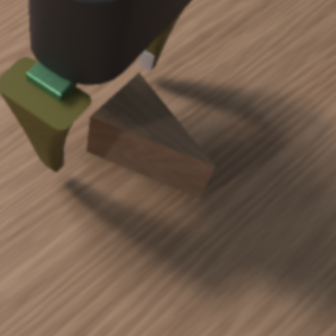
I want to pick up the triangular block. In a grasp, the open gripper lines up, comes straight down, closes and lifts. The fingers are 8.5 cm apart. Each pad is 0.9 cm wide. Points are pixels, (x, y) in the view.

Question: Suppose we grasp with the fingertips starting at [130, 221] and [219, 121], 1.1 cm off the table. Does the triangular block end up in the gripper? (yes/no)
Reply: yes
